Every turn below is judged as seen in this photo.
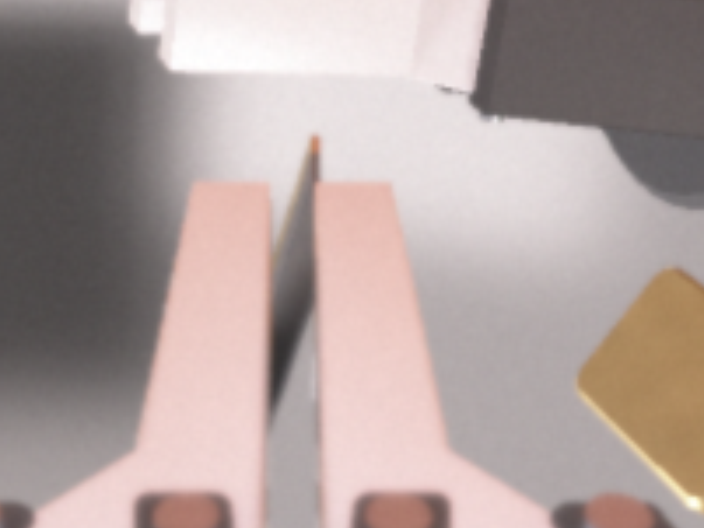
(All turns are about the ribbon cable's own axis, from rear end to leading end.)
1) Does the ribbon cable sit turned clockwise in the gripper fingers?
Yes

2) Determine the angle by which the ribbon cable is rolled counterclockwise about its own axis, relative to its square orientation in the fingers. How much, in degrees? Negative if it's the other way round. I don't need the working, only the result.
-15
